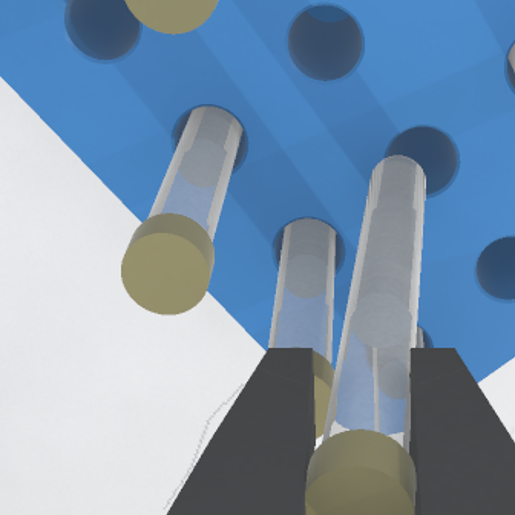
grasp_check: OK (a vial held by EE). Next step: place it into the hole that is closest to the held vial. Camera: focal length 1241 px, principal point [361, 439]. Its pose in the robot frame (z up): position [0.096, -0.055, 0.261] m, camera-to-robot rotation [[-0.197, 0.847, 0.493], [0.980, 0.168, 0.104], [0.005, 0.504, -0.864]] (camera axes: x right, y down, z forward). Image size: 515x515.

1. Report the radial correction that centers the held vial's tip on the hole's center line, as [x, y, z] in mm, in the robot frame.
[-3.7, 3.1, 0.0]
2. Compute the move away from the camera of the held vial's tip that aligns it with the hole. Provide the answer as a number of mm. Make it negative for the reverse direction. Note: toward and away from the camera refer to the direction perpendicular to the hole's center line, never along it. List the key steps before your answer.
Tip at [398, 180], hole at [421, 162]
Gap along the axis ≈ 0.4 mm
Pushed straight in, it lands at [398, 179]
Its miss has a component of 14.3 px further from the camera
Scale that way ≈ 5.92 px/mm
Offset = 14.3 / 5.92 = 2.4 mm
Answer: -2.4
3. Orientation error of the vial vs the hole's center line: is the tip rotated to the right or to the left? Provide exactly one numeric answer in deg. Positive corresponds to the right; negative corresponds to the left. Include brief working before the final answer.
Tip at [398, 180]
50 mm back along its center line: [383, 305]
If it were straight, that would be at [410, 305]
The difference has a component of 26.9 px to the left
At about 7.72 px/mm, that's 26.9 / 7.72 = 3.5 mm
Its rear end leans asin(3.5 / 50) = 4° that way, so its tip points to the right
Answer: 4
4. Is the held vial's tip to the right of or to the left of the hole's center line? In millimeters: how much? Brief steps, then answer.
Tip at [398, 180], hole at [421, 162]
Gap along the axis ≈ 0.4 mm
Pushed straight in, it lands at [398, 179]
Its miss has a component of 25.4 px to the left
Scale that way ≈ 6.11 px/mm
Offset = 25.4 / 6.11 = 4.2 mm
Answer: left, 4.2 mm
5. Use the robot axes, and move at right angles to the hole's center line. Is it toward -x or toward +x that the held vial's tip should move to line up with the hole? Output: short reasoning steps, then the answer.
Move to the right ≈ 4.2 mm, along [-0.33, 0.94, 0.00]
Move further from the camera ≈ -2.4 mm, along [0.94, 0.33, 0.00]
x: 4.2 × -0.33 + -2.4 × 0.94 = -3.6 mm
Answer: -x
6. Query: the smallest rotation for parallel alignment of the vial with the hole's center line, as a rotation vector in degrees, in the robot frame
[-4, -1, 0]
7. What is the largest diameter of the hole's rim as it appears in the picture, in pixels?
71 px
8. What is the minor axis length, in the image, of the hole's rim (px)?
68 px
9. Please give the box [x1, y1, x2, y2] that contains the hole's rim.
[386, 127, 457, 196]
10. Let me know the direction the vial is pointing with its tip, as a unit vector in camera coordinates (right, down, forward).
[0.07, -0.50, 0.86]
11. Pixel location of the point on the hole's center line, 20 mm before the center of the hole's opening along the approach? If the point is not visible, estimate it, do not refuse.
[428, 203]
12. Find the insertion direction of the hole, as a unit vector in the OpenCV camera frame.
[0.00, -0.50, 0.86]
